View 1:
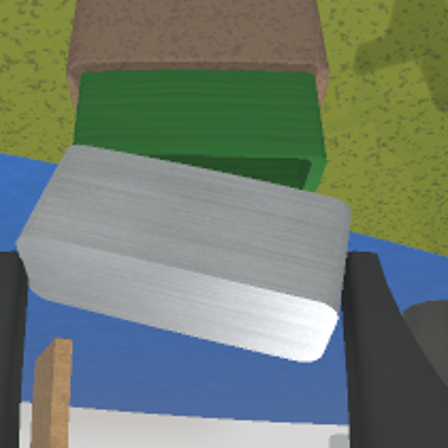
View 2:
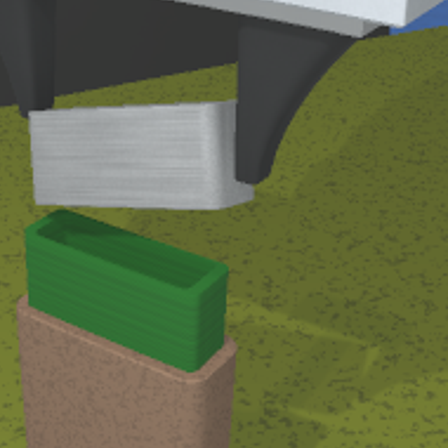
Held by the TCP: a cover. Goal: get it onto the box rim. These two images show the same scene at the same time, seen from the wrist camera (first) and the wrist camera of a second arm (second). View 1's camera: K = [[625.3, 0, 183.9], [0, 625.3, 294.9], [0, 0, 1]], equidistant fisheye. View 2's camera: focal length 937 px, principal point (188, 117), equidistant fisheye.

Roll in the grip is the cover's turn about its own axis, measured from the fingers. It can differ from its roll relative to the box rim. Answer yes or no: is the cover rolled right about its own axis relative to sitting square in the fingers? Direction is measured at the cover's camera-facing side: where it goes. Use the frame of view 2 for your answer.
No
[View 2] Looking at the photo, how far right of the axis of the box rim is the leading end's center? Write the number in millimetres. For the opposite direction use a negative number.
+4.4
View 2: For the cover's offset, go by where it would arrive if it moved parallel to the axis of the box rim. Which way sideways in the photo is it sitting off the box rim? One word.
right
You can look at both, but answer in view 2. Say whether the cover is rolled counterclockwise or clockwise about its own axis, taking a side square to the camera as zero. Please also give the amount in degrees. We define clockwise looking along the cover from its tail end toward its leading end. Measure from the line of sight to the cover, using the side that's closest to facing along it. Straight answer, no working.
Clockwise, 36°
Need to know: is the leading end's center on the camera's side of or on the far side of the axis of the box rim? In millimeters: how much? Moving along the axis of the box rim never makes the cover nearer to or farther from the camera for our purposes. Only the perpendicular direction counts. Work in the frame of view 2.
Far side, 5.4 mm
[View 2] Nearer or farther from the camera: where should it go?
nearer
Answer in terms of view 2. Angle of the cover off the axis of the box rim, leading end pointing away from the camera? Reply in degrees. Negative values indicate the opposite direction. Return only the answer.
-20
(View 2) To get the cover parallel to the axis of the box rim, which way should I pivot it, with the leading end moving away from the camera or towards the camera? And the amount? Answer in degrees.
Away, 20°
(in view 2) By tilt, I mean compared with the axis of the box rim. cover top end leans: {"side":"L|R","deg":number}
{"side":"L","deg":4}
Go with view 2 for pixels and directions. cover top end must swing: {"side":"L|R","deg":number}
{"side":"R","deg":4}
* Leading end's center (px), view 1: (203, 203)
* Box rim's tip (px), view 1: (199, 175)
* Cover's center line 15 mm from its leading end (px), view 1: (184, 258)
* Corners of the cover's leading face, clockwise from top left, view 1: (63, 140), (356, 201), (332, 266), (73, 208)
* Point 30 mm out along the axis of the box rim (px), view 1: (200, 299)
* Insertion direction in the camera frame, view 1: [0.00, -0.94, 0.35]
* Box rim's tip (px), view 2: (123, 248)
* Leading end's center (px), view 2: (140, 201)
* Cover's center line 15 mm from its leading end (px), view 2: (136, 145)
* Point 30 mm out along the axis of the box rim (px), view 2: (123, 144)
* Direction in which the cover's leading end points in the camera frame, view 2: [0.06, 1.00, 0.04]
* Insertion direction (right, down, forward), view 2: [-0.03, 0.93, 0.37]
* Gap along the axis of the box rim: 11.2 mm
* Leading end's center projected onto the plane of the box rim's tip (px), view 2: (139, 238)
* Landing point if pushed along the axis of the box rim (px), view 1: (202, 158)
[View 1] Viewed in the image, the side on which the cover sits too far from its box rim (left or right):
Right
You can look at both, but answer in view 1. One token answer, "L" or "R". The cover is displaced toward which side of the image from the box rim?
R
